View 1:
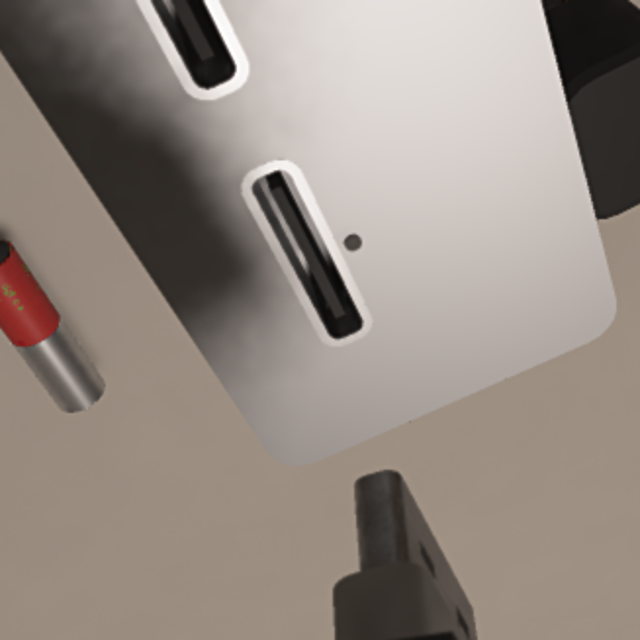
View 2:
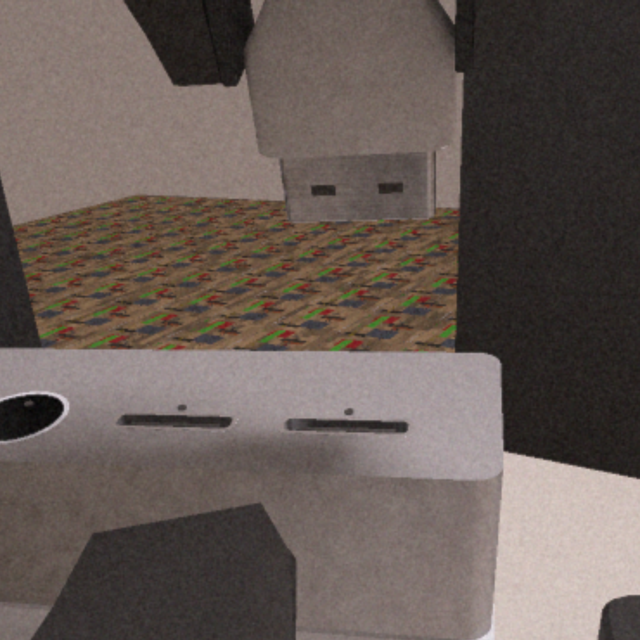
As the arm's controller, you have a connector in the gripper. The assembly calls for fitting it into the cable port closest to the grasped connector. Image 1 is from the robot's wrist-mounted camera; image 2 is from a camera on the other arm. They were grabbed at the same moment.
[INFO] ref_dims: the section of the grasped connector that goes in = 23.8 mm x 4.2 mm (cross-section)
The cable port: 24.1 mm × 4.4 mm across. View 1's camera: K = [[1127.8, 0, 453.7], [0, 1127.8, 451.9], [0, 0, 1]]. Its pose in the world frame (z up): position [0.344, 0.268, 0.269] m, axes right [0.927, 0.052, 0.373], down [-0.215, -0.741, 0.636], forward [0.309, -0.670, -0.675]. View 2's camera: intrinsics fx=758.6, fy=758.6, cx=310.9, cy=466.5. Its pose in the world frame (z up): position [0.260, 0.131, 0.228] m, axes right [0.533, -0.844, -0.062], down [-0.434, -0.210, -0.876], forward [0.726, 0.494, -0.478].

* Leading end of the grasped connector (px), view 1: (417, 550)
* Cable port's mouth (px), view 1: (311, 260)
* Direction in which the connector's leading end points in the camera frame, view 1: [-0.11, -0.74, 0.66]
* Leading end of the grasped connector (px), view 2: (360, 215)
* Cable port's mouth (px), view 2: (345, 426)
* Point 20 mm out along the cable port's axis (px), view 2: (339, 329)
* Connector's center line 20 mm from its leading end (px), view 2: (351, 83)
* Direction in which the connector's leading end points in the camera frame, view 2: [0.12, 0.71, 0.70]
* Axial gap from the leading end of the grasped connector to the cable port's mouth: 40.0 mm
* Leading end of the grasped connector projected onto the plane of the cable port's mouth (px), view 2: (370, 426)
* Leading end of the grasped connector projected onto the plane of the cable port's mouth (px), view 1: (326, 291)

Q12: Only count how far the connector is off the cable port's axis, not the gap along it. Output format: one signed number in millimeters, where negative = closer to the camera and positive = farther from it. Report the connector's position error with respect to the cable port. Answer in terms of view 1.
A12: 4.7

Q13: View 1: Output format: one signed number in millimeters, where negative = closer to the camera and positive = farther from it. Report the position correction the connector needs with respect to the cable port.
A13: -4.7

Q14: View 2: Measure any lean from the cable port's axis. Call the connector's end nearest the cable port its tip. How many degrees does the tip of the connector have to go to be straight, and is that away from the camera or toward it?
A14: 10.1°, toward the camera

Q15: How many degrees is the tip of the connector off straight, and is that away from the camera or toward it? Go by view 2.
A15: 10.1°, away from the camera
